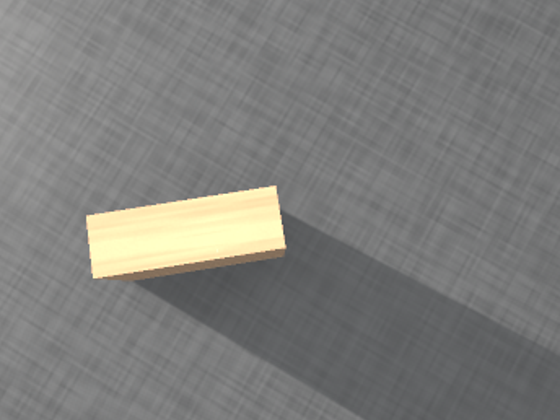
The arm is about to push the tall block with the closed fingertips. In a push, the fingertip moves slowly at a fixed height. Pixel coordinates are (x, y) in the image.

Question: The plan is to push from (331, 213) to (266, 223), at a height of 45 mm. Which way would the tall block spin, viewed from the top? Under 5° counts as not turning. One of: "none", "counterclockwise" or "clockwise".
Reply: none
